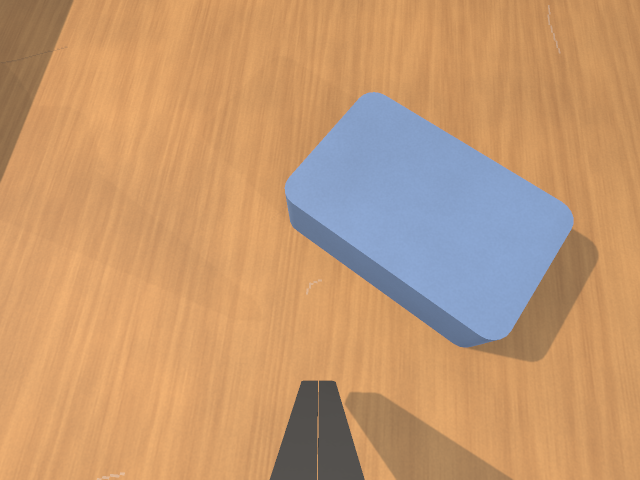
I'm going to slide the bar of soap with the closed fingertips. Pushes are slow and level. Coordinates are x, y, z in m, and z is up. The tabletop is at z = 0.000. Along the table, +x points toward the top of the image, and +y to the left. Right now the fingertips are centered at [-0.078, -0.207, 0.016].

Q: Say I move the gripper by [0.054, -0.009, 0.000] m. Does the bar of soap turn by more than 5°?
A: Yes.
